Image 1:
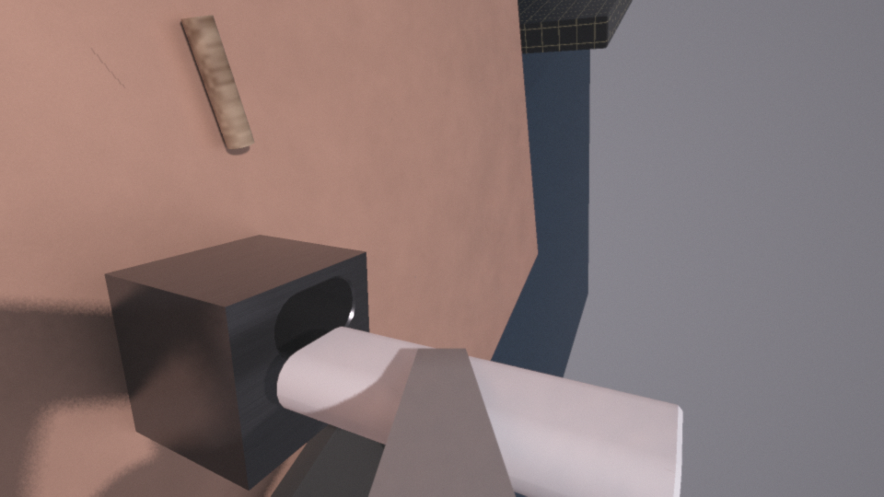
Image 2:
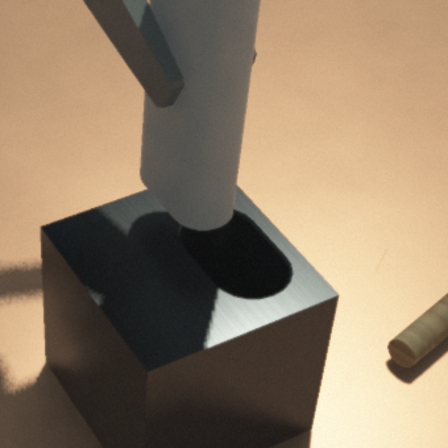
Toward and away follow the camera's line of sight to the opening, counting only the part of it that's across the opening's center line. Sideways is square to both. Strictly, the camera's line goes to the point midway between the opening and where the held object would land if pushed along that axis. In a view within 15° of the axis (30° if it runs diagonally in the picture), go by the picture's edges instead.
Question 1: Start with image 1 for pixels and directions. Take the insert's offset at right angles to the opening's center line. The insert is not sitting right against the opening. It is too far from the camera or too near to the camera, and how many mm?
Too near to the camera, by 10 mm.
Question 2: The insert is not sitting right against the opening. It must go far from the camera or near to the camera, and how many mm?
Far from the camera, by 10 mm.
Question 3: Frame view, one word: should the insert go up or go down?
up
